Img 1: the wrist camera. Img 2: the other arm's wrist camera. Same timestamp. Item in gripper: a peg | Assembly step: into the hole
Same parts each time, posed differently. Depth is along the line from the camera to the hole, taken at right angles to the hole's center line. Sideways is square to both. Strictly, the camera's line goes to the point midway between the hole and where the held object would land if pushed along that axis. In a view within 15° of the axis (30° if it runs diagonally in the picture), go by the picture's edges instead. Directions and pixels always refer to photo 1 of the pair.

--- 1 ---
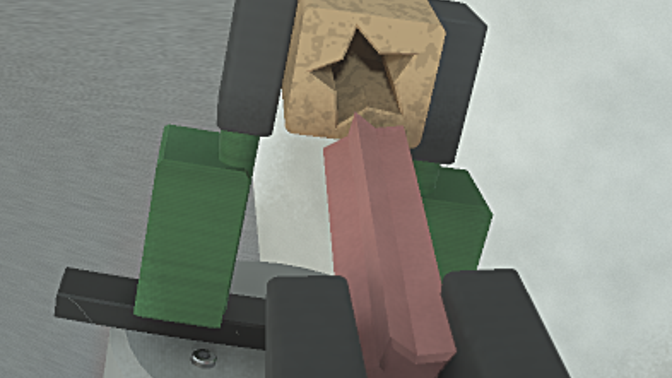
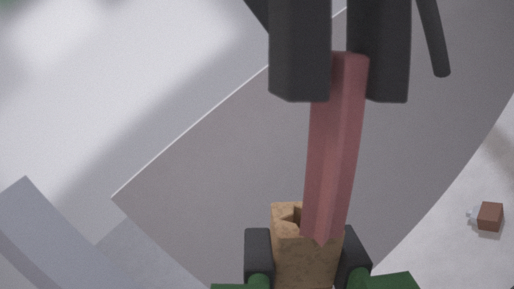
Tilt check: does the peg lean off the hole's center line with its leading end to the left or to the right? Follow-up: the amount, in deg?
right, 2.4°
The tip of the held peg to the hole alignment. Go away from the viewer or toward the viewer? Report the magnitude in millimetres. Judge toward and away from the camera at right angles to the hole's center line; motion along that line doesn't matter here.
toward, 11.2 mm
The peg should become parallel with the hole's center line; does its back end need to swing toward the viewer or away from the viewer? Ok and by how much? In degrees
toward, 3.6°
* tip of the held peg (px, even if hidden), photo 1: [366, 145]
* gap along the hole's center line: 1.2 mm

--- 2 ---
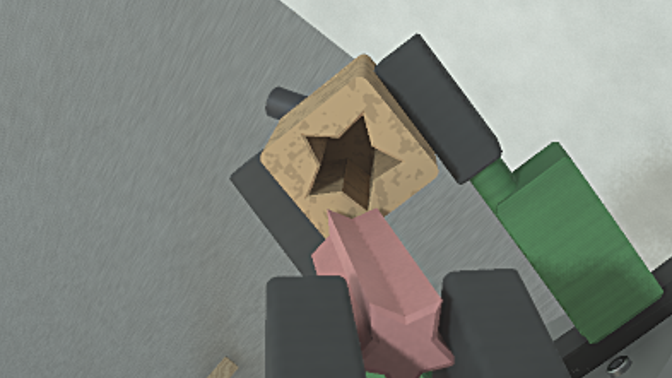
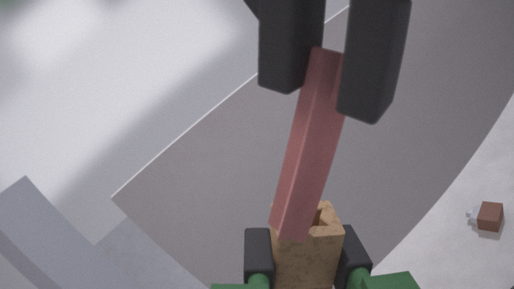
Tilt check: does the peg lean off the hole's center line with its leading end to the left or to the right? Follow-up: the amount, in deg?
left, 8.2°
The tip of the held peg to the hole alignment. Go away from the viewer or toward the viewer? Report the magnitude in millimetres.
toward, 13.1 mm
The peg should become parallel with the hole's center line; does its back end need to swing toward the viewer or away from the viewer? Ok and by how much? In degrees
away, 6.3°
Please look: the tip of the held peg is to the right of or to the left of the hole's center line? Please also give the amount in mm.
right, 2.2 mm
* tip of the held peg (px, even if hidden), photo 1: [351, 240]
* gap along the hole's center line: 2.0 mm

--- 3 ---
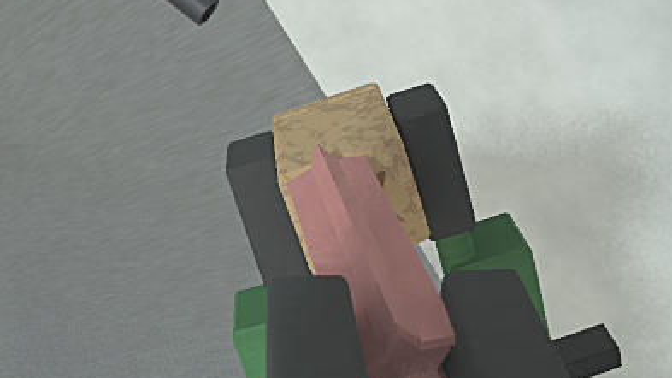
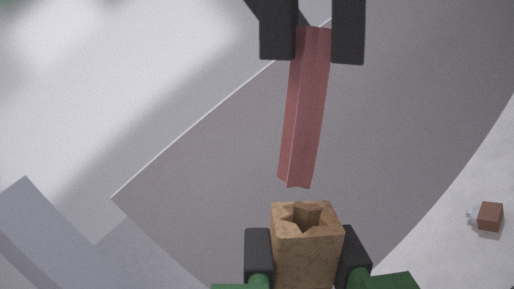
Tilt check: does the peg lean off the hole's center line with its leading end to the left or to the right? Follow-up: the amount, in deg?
left, 4.8°
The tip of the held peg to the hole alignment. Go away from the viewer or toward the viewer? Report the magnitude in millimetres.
away, 11.4 mm
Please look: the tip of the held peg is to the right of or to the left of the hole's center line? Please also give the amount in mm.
left, 3.4 mm
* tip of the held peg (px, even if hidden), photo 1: [328, 178]
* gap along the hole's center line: 8.3 mm

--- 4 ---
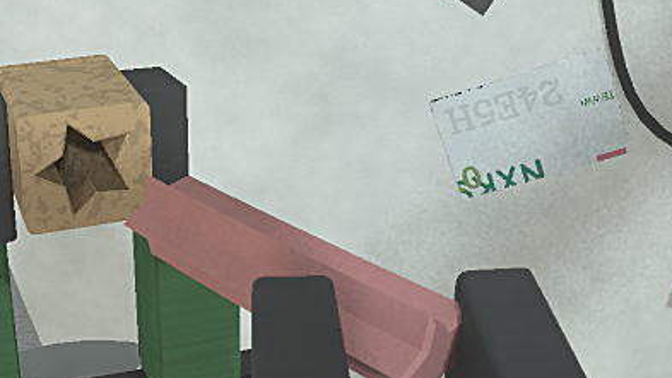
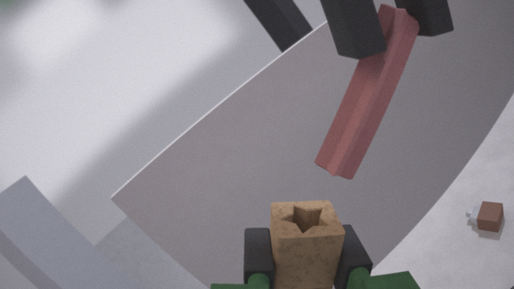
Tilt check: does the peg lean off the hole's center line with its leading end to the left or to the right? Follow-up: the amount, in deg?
left, 18.7°
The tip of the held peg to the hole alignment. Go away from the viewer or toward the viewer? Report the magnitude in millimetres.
toward, 3.5 mm
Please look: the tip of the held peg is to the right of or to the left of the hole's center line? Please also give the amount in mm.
right, 6.6 mm
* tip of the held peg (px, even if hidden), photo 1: [158, 208]
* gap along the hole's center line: 18.6 mm
